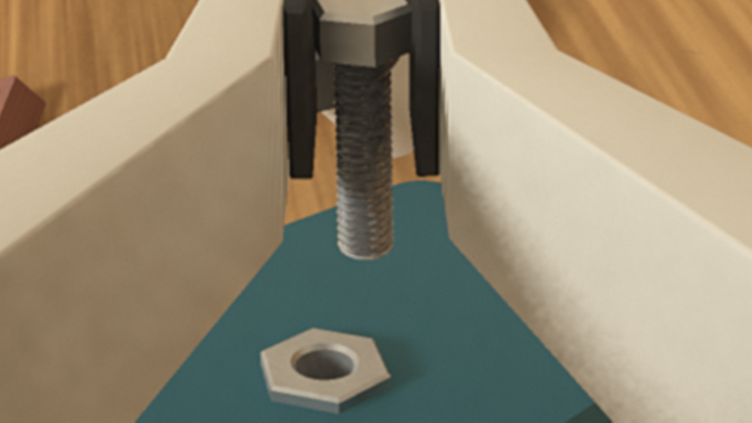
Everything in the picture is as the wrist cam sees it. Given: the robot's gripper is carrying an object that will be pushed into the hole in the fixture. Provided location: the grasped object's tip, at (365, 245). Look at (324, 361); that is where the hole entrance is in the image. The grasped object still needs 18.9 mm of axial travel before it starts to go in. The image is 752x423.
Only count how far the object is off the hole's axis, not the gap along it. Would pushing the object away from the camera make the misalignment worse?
No

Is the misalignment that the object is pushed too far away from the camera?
No

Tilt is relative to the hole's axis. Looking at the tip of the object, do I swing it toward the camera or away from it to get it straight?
Toward

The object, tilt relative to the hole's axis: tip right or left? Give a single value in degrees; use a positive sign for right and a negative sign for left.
2

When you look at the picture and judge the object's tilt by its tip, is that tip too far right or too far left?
The tip is too far right.

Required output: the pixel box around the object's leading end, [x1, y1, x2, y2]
[338, 231, 392, 260]

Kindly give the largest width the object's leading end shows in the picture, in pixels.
54

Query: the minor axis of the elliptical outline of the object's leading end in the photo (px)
30

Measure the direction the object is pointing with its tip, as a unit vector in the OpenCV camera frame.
[0.02, 0.94, 0.34]

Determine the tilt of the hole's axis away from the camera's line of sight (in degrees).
59

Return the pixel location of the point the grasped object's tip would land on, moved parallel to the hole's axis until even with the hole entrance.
(362, 404)

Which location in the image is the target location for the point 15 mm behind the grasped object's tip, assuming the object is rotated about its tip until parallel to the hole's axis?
(368, 111)

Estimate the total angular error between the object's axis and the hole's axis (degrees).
7
